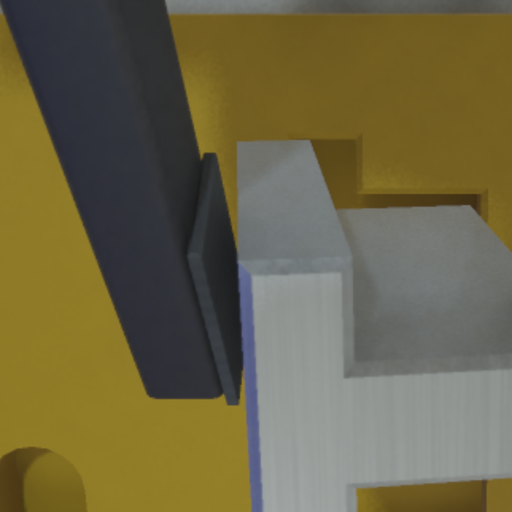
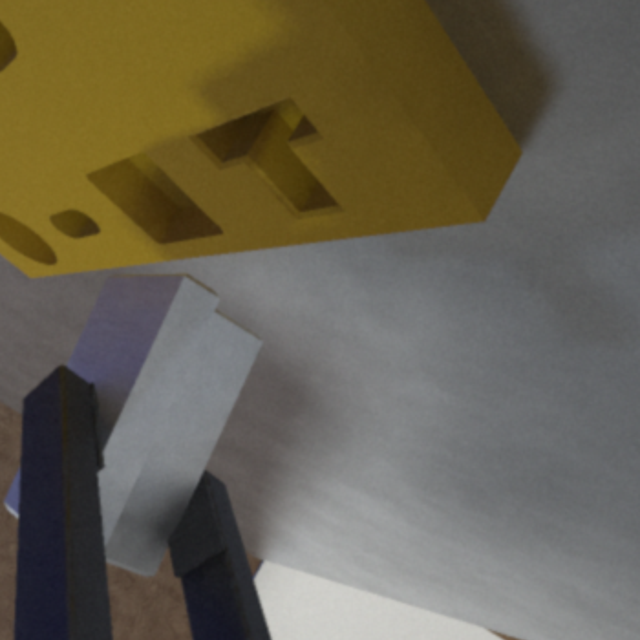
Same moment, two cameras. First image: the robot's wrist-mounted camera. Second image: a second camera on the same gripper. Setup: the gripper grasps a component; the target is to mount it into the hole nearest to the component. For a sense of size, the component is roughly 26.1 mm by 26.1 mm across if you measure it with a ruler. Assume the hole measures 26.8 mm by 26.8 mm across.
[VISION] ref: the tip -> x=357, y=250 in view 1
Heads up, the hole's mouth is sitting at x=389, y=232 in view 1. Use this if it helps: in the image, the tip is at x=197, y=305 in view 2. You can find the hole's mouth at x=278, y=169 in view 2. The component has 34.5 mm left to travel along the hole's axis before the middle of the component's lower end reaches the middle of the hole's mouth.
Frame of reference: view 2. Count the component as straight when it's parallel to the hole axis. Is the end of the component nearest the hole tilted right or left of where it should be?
left
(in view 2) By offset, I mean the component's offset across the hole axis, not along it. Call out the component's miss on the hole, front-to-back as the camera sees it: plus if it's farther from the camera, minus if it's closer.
-5.6 mm
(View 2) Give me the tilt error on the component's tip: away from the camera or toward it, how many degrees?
Toward the camera, 7°
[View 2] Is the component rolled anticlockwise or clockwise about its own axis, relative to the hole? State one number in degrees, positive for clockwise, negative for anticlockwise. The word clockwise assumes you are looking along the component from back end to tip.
0
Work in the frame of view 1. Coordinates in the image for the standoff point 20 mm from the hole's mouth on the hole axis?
x=385, y=263
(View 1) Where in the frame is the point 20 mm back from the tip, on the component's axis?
x=377, y=303
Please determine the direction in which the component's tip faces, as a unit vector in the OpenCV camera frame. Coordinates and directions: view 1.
[-0.15, -0.34, 0.93]
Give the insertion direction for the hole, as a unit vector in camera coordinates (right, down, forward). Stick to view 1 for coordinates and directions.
[0.00, -0.29, 0.96]
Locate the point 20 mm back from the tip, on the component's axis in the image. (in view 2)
x=152, y=404
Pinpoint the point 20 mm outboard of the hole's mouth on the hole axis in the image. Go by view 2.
x=228, y=252
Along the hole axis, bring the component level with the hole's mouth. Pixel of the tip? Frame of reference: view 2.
x=288, y=154
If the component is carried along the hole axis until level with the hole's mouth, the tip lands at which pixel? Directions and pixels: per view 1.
x=369, y=199
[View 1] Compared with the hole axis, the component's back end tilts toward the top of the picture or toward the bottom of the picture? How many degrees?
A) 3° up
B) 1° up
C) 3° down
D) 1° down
C
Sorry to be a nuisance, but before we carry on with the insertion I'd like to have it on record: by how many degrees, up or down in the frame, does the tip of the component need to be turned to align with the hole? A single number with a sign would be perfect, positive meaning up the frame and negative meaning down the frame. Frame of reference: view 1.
-3°
